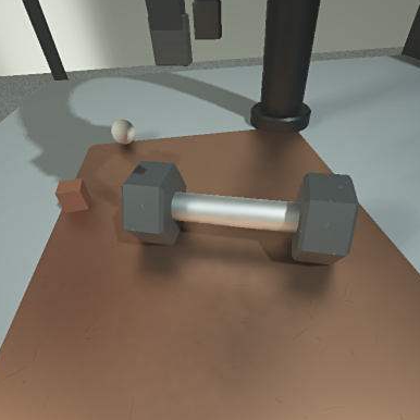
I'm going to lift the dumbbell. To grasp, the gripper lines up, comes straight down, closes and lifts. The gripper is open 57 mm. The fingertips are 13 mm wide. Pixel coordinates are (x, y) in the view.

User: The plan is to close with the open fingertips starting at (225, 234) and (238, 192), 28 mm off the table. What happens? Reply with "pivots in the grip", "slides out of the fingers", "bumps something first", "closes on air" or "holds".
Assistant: holds
